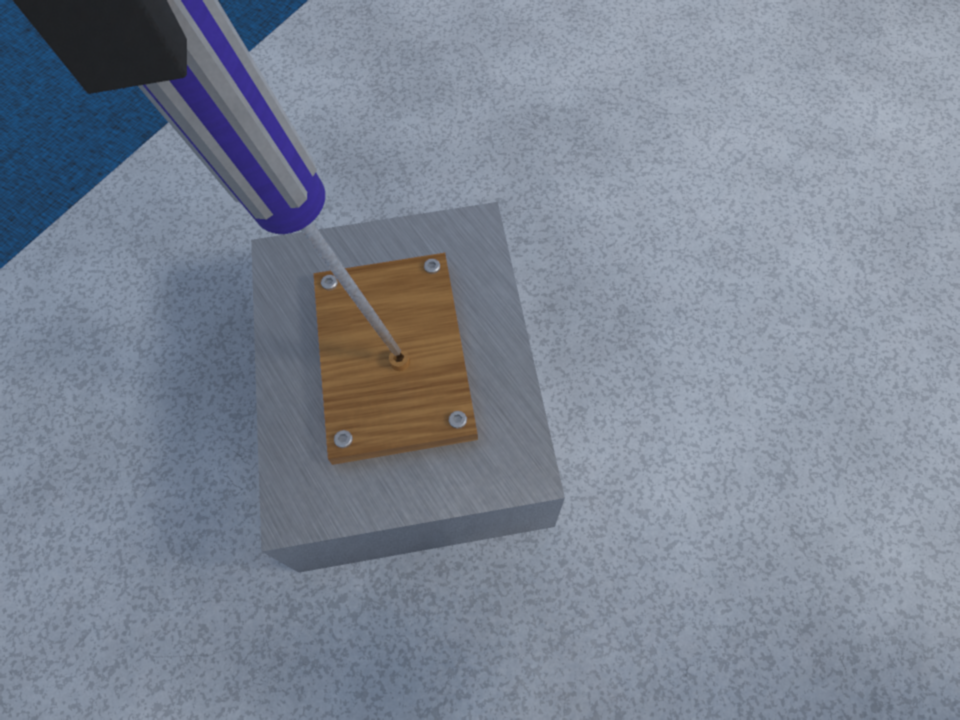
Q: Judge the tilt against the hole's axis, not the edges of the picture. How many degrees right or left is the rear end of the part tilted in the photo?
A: 8° left.
